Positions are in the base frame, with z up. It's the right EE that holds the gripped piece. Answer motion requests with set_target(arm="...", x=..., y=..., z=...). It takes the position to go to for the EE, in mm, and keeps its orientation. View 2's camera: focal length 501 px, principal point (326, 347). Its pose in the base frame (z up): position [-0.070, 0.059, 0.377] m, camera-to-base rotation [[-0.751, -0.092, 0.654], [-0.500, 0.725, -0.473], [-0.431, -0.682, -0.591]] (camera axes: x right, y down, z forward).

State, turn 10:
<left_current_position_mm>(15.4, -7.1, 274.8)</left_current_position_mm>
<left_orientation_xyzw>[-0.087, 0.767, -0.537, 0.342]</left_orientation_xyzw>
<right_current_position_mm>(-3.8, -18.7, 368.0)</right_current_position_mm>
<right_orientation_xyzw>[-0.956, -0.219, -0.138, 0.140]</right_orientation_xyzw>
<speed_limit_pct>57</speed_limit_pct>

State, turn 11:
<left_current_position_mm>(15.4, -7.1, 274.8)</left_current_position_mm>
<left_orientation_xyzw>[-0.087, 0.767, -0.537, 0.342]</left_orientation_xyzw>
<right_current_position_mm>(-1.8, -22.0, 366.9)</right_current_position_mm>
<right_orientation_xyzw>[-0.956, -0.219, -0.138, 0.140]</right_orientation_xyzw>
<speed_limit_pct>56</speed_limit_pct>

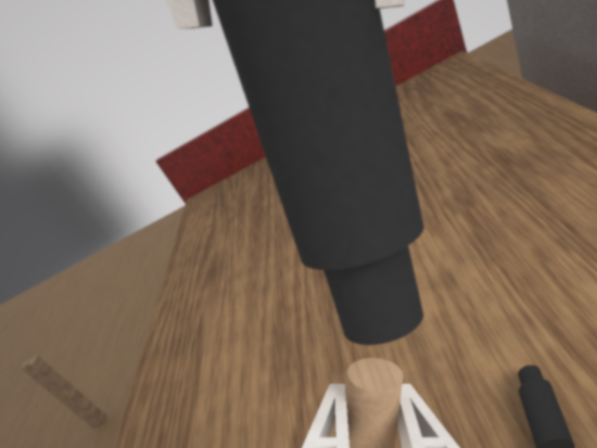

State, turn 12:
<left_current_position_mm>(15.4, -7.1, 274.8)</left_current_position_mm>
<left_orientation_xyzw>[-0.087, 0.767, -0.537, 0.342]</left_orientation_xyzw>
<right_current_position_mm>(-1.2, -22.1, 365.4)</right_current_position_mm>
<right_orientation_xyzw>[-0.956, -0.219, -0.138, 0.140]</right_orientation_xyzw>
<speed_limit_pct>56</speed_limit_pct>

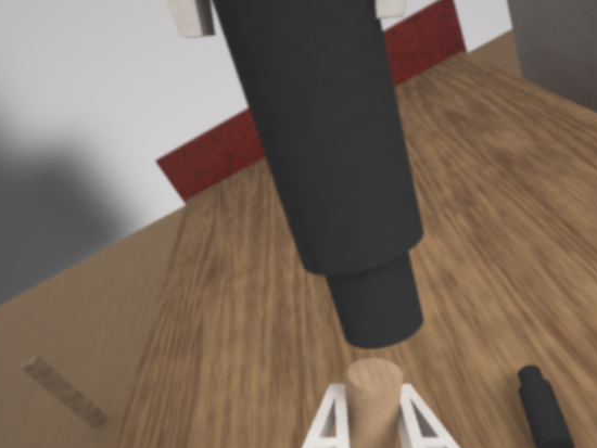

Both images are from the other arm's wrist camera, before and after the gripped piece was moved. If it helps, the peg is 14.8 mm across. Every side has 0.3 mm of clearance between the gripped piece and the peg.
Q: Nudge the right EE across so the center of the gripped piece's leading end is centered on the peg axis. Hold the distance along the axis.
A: set_target(arm="right", x=1.1, y=-24.0, z=365.4)
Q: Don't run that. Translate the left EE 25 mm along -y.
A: set_target(arm="left", x=15.4, y=-32.1, z=274.8)
